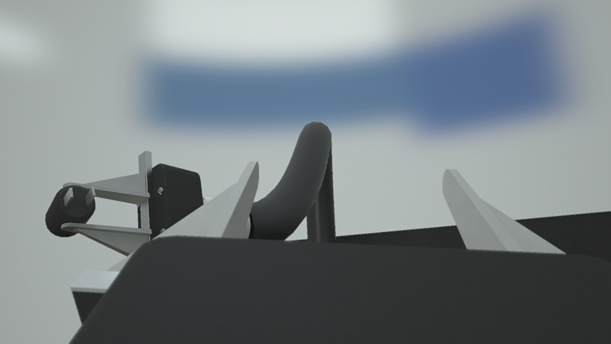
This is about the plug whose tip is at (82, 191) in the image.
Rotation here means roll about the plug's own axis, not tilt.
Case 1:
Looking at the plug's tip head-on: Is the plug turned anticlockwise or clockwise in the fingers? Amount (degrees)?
anticlockwise, 8.1°

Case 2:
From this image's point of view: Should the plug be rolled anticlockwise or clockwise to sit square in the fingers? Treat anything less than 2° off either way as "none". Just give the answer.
clockwise

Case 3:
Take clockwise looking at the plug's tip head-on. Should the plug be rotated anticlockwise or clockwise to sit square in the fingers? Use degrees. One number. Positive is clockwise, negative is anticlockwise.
8.1
